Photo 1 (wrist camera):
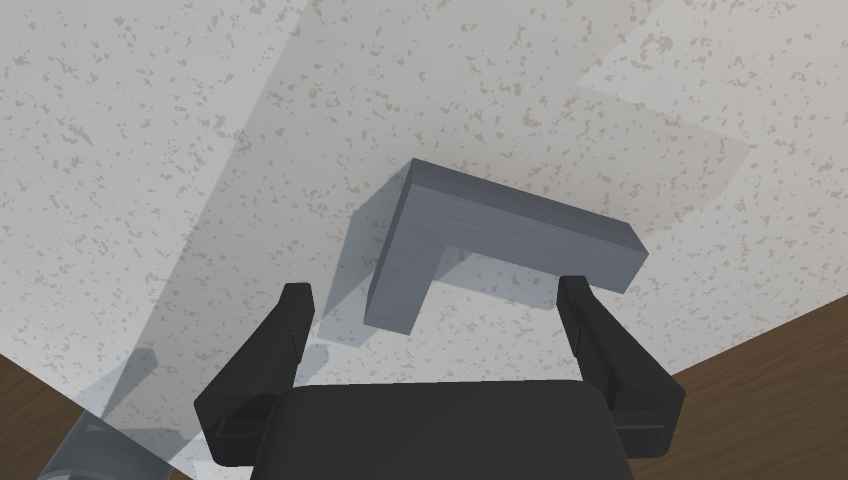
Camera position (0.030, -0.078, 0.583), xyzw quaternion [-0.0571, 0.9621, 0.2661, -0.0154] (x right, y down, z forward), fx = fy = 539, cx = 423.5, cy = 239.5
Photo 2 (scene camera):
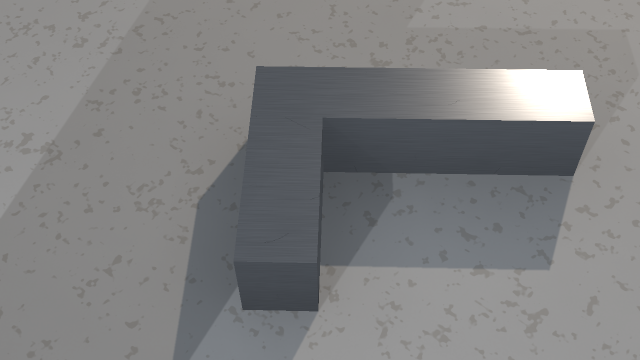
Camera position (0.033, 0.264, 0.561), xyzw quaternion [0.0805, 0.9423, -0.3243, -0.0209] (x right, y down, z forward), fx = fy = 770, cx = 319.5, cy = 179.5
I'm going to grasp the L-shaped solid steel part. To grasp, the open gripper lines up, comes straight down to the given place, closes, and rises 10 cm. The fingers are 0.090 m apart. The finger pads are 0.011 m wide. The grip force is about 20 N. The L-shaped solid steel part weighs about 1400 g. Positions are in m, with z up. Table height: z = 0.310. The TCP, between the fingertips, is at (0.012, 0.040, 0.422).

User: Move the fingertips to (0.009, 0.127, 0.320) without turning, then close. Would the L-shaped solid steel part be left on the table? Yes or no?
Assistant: Yes

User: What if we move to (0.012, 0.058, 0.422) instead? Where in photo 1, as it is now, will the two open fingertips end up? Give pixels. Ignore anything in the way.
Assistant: (312, 333) and (545, 328)

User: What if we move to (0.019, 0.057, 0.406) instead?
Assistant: (304, 303) and (523, 298)

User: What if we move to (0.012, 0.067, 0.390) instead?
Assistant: (325, 300) and (527, 295)

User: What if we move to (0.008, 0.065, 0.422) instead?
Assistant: (322, 348) and (551, 343)
